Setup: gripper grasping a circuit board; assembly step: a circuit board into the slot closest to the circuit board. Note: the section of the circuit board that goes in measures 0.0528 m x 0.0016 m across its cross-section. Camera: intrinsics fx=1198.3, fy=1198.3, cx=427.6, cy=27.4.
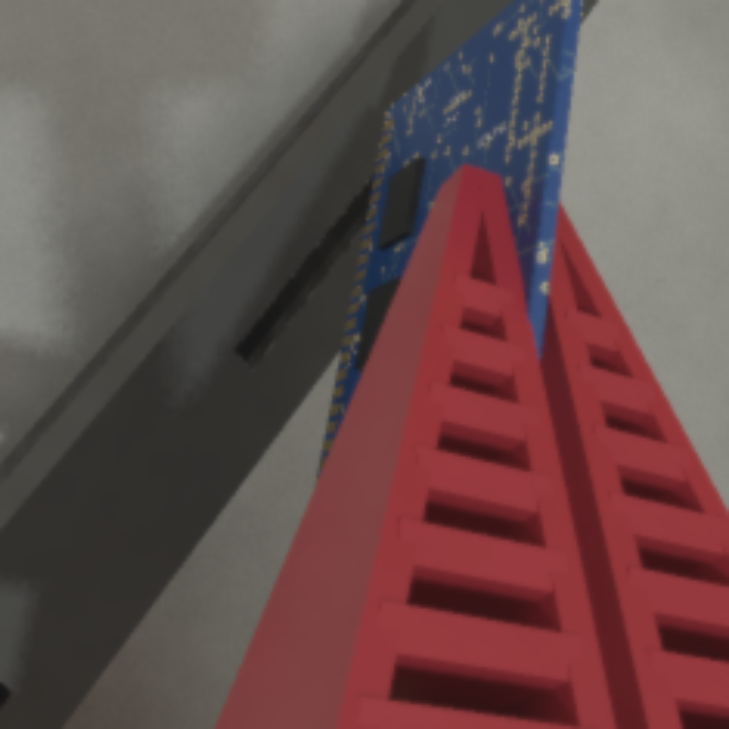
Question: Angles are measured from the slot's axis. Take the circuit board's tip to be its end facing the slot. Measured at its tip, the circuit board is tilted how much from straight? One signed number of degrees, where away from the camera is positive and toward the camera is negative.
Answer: +2°

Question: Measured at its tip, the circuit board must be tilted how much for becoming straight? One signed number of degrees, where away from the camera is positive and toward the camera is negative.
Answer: -2°

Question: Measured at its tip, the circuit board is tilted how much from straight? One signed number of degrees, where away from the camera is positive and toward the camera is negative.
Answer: +2°

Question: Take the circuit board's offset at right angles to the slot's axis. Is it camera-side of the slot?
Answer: Yes.

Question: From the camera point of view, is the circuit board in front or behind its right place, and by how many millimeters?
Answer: In front, 11 mm

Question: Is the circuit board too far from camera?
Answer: No

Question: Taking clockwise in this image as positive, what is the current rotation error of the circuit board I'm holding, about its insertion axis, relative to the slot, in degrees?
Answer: -26°

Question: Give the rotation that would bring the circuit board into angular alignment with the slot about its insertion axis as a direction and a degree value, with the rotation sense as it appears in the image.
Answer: clockwise 26 deg

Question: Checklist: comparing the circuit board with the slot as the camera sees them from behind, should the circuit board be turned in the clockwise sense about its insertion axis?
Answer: Yes

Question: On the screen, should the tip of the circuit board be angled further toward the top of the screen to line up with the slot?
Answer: Yes

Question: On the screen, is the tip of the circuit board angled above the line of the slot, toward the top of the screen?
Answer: No

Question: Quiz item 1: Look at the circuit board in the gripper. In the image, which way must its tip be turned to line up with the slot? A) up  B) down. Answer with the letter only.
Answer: A

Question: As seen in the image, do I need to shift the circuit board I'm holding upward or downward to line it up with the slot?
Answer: upward
